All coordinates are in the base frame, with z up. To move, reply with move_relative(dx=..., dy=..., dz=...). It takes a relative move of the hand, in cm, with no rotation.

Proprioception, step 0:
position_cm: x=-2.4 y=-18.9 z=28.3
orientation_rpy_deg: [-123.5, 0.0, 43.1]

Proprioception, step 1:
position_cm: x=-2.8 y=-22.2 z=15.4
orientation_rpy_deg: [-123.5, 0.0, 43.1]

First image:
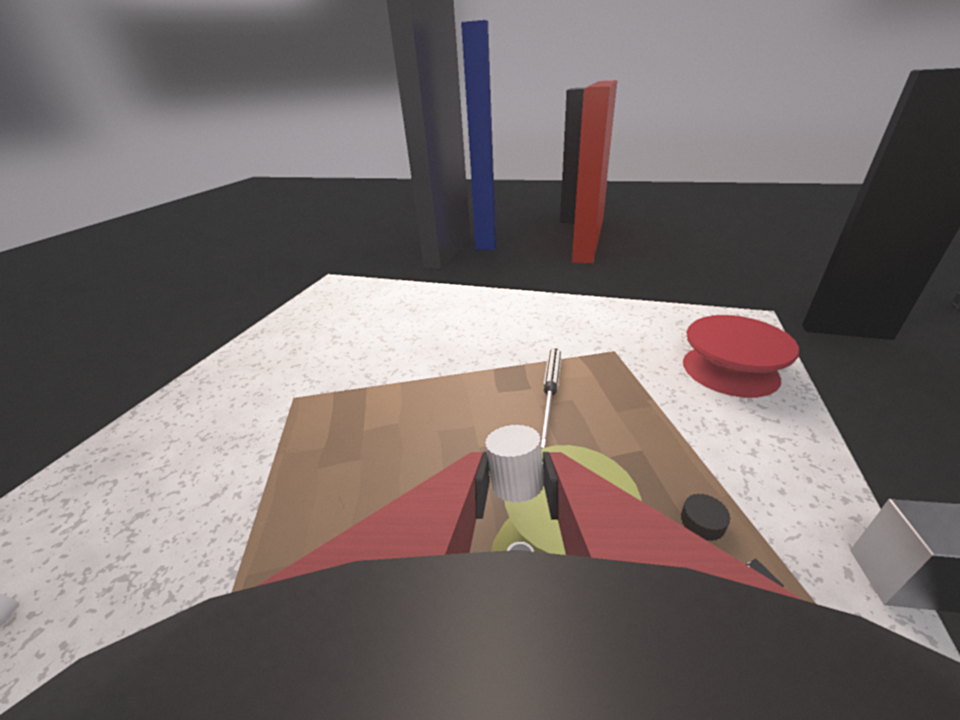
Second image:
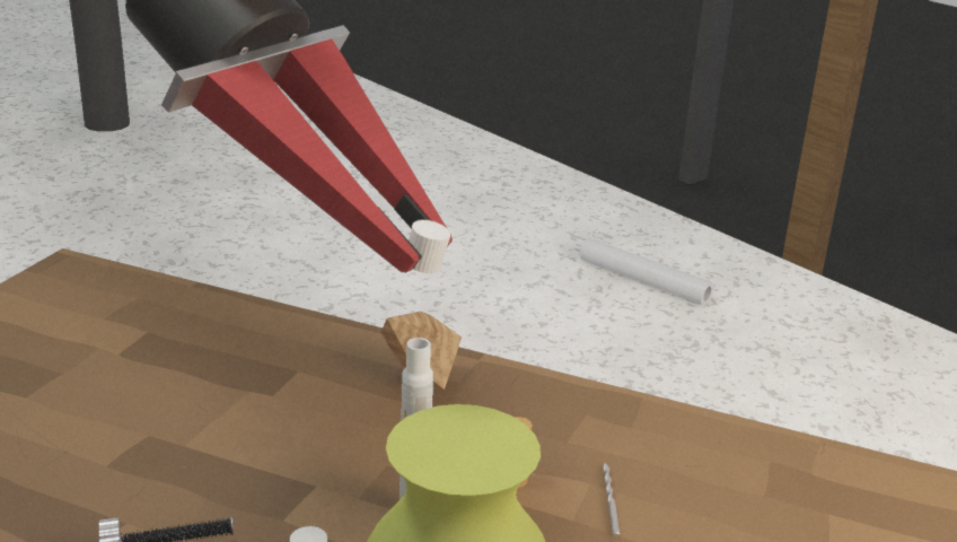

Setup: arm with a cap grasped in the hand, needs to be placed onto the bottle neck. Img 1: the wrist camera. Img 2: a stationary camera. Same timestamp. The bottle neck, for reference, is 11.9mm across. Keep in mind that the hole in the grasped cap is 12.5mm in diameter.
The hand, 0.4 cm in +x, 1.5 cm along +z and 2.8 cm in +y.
move_relative(dx=0.4, dy=2.8, dz=1.5)

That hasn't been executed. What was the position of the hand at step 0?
x=-2.4 y=-18.9 z=28.3

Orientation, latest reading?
[-123.5, 0.0, 43.1]

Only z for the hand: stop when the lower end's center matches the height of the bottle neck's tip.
move_relative(dx=0.0, dy=0.0, dz=-4.4)
